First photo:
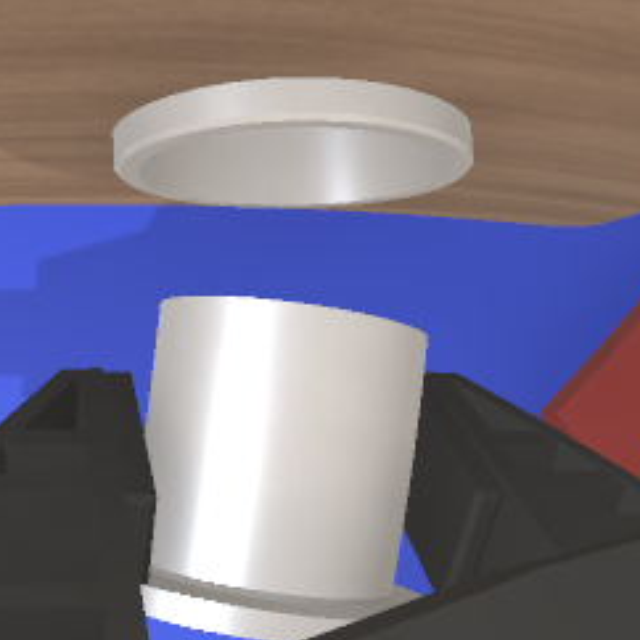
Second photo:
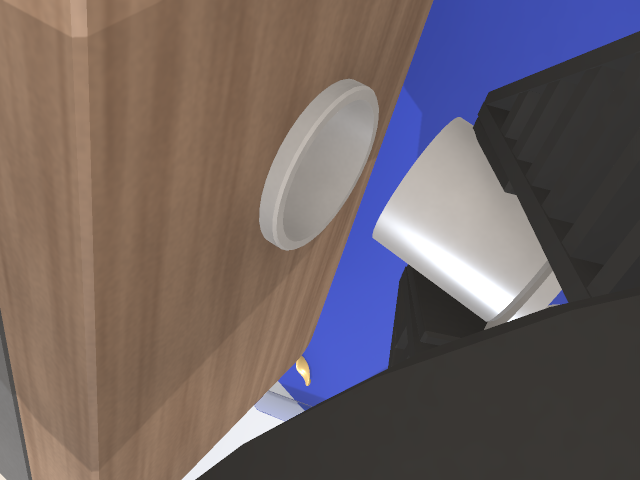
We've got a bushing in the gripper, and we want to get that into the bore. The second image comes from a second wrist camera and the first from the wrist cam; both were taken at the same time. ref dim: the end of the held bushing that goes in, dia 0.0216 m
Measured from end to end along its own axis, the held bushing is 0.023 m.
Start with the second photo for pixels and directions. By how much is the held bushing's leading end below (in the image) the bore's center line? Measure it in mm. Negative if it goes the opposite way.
-5.1

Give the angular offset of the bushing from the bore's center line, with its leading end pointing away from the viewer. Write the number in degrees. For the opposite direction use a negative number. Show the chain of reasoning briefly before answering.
If it were straight, the bushing would be seen about 78° from end-on
It's seen about 82° from end-on
Its rear end leans 82 - 78 = 4° away from the viewer, so its leading end points toward the viewer
Answer: -4

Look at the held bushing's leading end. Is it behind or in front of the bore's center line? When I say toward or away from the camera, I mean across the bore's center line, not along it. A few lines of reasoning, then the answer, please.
The second photo: leading end at (416, 180), bore at (331, 173)
The first photo: leading end at (294, 321), bore at (294, 171)
Let g be the gap along the axis, d the offset away from the second photo's camera, and s the offset downward in the second photo
s ≈ -5.1 mm
In the second photo it looks 11.6 mm out along the axis: 0.94 g + 0.35 d + 0.01 s = 11.6
In the first photo it looks -0.5 mm across the axis (right is positive): -0.7 d - 0.71 s = -0.5
Solving: g = 10.2 mm, d = 5.9 mm
Answer: Behind

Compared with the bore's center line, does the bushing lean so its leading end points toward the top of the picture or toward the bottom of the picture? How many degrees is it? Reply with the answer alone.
Up, 6°
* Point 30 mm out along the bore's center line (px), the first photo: (298, 586)
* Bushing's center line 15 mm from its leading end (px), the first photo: (270, 508)
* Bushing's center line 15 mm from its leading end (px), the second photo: (502, 239)
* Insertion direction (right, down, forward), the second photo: [-0.81, -0.50, 0.31]
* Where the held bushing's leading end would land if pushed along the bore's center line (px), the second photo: (359, 149)
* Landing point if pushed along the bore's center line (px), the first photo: (289, 195)

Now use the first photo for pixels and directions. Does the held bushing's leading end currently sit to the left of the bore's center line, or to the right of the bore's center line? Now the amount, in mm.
Left, 0.5 mm

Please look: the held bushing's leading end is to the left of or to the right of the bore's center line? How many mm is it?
Left, 0.5 mm
